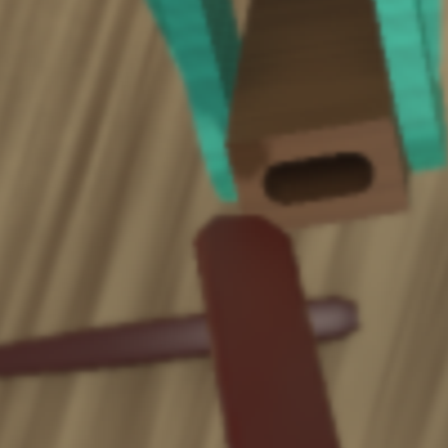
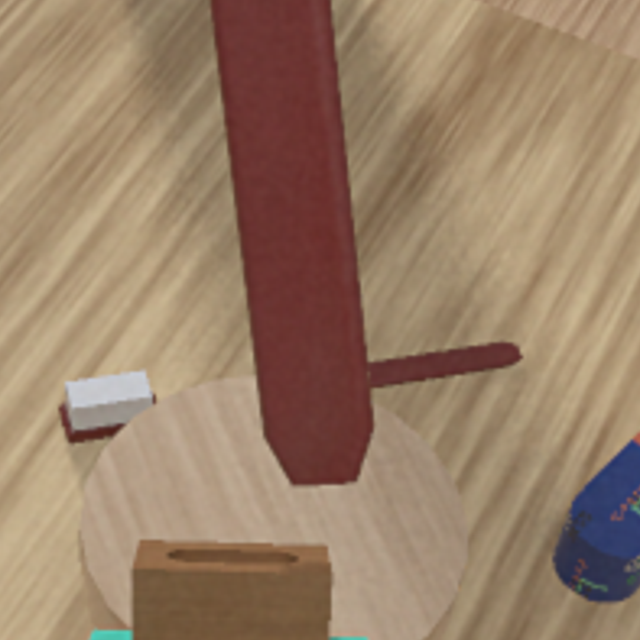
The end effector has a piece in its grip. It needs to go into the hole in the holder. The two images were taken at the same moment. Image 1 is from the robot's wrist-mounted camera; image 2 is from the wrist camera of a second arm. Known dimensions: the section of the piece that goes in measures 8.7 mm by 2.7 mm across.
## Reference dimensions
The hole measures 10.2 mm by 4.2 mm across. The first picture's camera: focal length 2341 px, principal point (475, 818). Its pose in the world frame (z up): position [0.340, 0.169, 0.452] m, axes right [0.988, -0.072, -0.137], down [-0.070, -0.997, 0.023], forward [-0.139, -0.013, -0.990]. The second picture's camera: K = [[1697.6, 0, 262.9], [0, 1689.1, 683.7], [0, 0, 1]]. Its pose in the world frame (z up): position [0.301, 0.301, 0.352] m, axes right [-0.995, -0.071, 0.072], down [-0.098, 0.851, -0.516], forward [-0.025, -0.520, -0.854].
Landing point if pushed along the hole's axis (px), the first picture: (244, 193)
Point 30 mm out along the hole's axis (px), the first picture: (302, 346)
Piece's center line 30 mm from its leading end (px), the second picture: (277, 70)
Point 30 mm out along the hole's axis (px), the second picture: (244, 151)

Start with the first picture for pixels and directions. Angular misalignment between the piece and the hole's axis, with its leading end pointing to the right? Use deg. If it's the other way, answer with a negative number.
-8.5

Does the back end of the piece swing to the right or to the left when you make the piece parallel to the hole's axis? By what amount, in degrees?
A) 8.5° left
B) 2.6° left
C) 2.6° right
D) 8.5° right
A
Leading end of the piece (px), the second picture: (324, 483)

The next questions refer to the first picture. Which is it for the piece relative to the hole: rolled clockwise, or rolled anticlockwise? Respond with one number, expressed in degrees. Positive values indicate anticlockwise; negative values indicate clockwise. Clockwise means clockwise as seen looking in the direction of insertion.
-16.8

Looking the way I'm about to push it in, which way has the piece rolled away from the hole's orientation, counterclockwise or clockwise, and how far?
Clockwise, 16.8°.

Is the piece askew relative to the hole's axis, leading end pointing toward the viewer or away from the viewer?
Away

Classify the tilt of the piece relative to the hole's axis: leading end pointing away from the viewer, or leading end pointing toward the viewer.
Away
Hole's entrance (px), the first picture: (318, 178)
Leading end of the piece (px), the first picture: (239, 223)
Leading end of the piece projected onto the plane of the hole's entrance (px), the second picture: (321, 558)
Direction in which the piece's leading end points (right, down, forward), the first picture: [-0.16, -0.63, 0.76]
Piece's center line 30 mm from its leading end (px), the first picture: (272, 391)
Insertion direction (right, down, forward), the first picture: [-0.01, -0.65, 0.76]

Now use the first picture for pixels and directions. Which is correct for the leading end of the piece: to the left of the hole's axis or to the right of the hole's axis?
Left

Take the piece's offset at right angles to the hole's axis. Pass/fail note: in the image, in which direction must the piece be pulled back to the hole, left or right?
Right

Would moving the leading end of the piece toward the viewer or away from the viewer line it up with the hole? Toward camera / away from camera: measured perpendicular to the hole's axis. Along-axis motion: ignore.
Toward

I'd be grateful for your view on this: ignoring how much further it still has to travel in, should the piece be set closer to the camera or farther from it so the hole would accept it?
closer
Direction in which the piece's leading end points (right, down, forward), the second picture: [0.12, 0.94, 0.31]
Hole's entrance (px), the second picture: (232, 556)
